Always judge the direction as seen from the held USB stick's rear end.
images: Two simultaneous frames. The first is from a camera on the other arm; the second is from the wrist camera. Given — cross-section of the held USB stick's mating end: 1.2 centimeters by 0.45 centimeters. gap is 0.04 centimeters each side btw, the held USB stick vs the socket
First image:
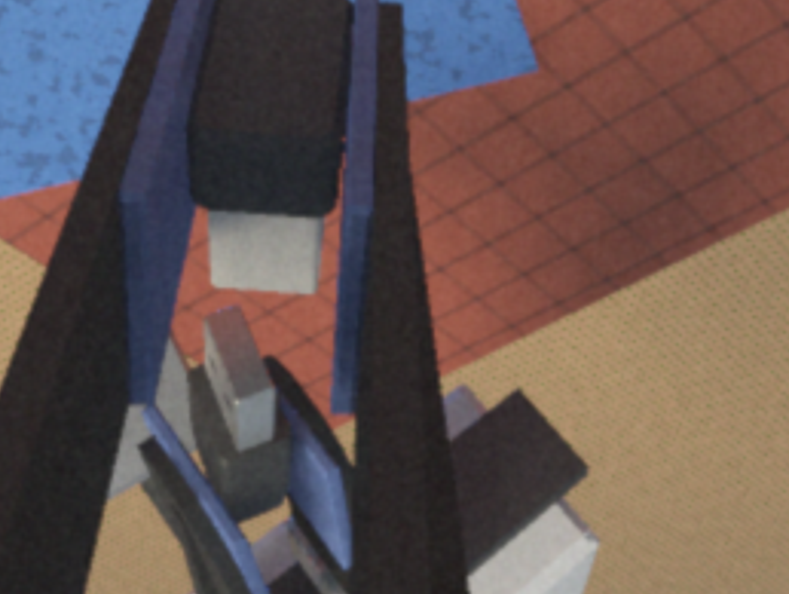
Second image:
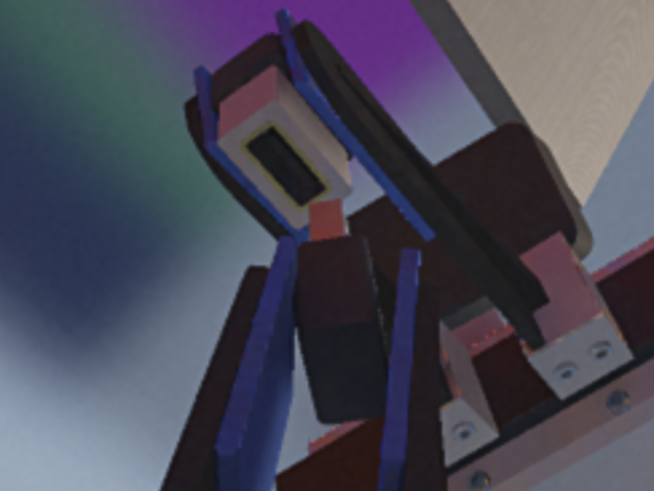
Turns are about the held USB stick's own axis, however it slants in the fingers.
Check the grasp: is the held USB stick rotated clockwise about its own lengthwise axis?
No
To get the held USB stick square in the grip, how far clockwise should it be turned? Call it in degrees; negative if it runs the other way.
13
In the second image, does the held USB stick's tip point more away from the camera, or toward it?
Away
